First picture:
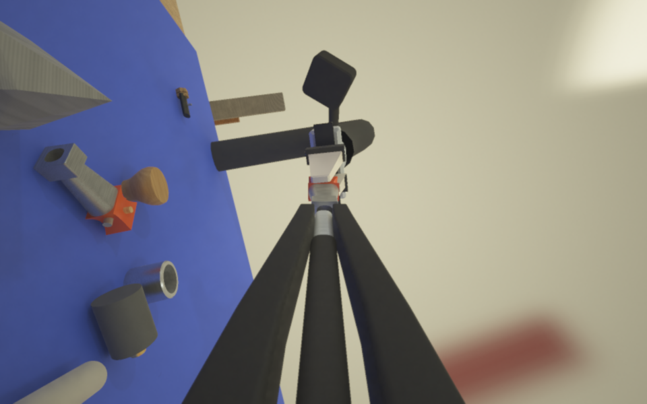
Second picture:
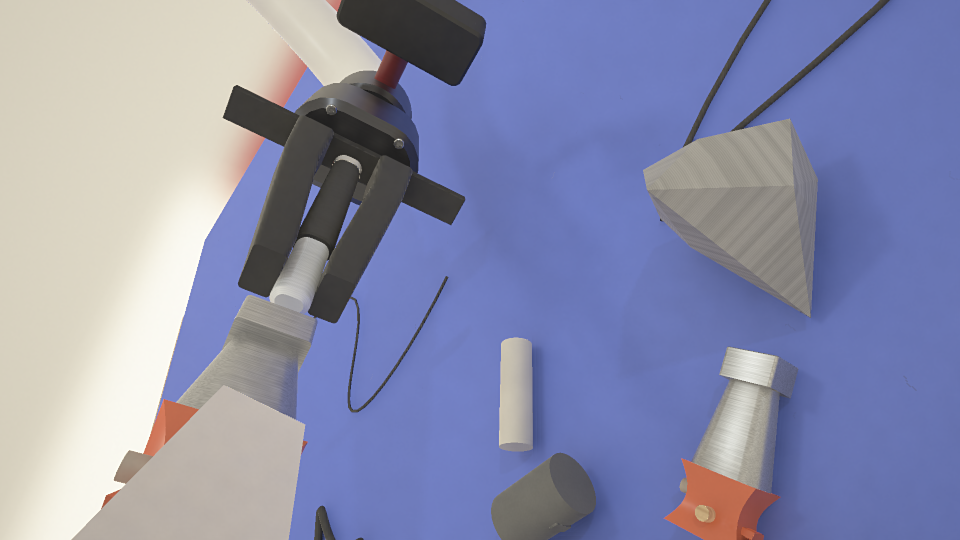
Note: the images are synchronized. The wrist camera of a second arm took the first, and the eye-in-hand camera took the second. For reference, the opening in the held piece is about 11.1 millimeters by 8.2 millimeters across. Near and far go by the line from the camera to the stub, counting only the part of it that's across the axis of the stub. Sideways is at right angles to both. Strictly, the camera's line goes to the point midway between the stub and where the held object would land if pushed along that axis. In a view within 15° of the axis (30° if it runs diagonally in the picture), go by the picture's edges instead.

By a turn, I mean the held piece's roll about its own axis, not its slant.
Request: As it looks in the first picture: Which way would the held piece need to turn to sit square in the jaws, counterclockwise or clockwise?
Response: counterclockwise

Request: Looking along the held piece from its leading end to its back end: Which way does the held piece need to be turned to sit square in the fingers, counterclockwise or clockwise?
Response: counterclockwise
